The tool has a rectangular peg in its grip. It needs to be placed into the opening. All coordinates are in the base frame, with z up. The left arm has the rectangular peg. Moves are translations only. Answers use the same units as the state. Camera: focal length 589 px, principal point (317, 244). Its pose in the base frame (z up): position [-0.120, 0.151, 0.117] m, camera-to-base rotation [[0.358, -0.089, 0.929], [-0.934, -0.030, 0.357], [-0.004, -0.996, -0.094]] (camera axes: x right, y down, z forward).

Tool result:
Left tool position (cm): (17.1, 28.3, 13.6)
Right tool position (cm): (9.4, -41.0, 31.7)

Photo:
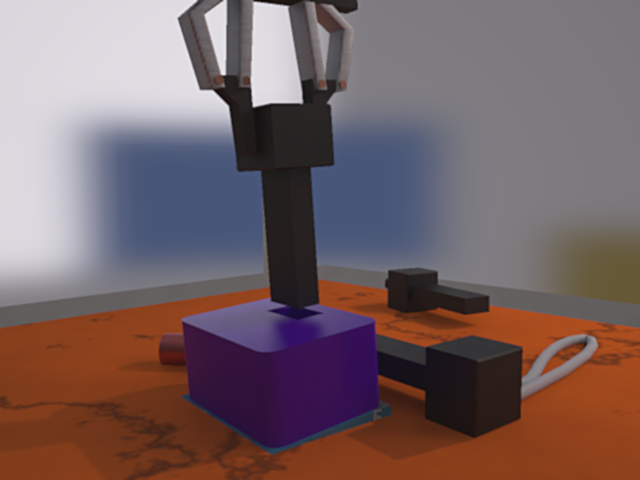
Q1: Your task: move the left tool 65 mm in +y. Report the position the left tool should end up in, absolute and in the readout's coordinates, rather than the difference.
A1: (17.1, 34.8, 13.6)
